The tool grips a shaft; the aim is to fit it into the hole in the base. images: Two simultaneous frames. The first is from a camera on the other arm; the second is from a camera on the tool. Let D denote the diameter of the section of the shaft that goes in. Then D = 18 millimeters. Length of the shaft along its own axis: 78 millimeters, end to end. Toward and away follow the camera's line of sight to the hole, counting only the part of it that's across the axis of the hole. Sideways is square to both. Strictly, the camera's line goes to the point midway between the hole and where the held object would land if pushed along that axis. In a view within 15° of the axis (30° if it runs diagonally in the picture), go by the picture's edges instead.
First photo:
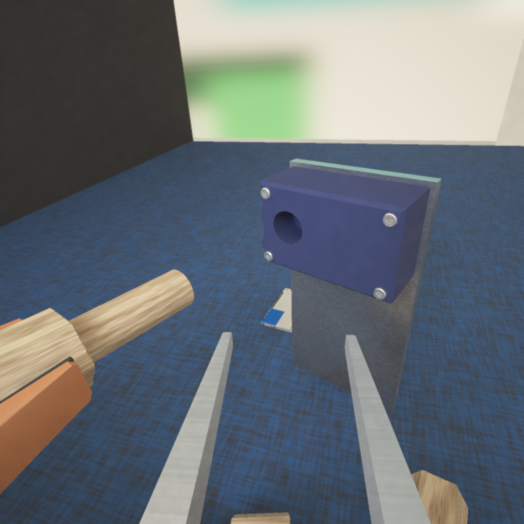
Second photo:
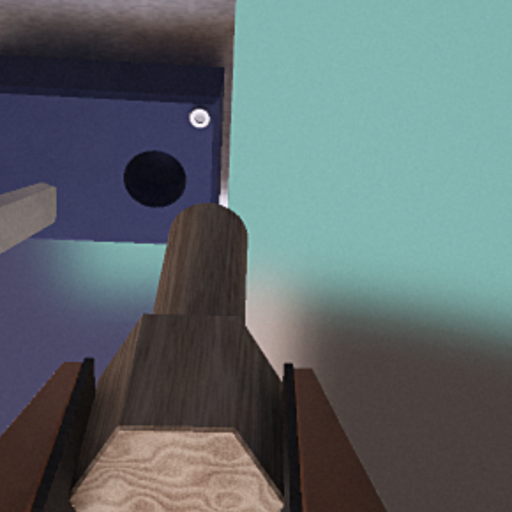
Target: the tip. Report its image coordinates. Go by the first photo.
x=180, y=287
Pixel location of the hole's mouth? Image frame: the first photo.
x=287, y=227
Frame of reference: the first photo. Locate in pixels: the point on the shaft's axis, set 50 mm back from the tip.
x=73, y=346
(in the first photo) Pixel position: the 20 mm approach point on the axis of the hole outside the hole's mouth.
x=264, y=242
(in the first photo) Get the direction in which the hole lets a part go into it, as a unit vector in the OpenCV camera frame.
[0.61, -0.41, 0.67]
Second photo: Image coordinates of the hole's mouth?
x=155, y=179
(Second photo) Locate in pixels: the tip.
x=208, y=237
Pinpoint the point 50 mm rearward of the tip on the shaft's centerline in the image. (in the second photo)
x=191, y=378
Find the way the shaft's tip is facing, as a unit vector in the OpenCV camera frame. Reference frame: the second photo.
[-0.03, -0.44, 0.90]
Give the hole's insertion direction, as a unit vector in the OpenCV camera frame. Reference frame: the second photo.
[-0.03, -0.40, 0.92]
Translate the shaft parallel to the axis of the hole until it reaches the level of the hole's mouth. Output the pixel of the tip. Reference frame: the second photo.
x=220, y=145
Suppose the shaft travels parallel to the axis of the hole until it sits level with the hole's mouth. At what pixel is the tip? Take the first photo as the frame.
x=260, y=239
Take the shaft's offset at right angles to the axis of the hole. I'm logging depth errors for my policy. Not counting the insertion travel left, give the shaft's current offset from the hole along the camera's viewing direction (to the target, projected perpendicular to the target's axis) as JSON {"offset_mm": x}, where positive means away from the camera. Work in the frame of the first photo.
{"offset_mm": 22.4}
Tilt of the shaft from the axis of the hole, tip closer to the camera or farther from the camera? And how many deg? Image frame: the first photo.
Farther, 1°
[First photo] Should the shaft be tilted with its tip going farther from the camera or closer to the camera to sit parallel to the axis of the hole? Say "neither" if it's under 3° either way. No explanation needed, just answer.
neither
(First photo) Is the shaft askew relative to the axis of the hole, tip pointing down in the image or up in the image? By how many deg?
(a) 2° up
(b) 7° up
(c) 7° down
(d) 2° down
d
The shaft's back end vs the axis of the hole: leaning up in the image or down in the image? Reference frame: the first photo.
Up
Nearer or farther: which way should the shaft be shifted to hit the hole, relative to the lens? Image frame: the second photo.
Farther
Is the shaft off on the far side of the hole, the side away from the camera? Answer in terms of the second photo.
No
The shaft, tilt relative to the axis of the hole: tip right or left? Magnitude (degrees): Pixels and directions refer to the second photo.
Left, 1°
